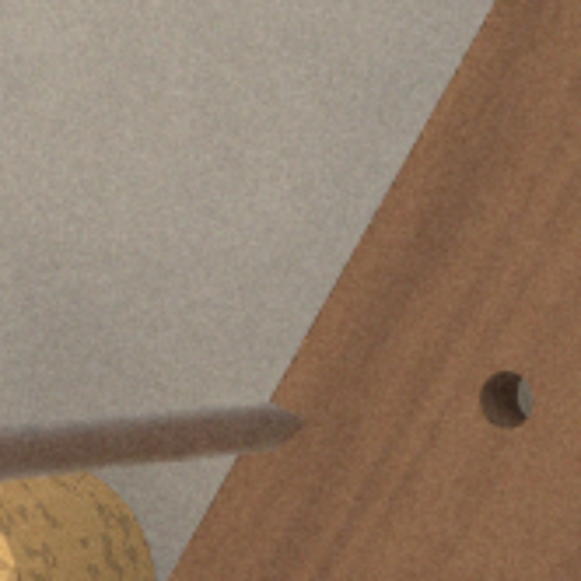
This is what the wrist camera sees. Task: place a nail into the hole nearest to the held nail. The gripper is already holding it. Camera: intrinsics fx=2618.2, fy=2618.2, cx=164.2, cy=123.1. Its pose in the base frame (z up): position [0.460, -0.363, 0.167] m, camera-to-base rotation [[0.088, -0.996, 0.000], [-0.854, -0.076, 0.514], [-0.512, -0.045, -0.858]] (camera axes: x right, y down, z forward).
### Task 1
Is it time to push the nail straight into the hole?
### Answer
Yes. It's lined up and straight, so push it straight in.

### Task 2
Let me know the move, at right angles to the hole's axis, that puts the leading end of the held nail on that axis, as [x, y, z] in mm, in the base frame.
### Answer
[0.0, 0.0, 0.0]

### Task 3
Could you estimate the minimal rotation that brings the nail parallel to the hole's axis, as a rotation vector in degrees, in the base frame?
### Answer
[1, 0, 0]
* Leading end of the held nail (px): (303, 422)
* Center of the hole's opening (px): (506, 399)
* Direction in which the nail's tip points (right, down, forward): [0.53, 0.05, 0.85]
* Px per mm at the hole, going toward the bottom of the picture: 17.4

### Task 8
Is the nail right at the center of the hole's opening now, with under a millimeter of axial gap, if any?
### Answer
No
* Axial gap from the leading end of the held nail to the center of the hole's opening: 25.1 mm
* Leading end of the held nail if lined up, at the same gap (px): (303, 422)
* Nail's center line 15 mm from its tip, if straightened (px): (146, 440)
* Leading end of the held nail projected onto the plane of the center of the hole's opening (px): (506, 399)
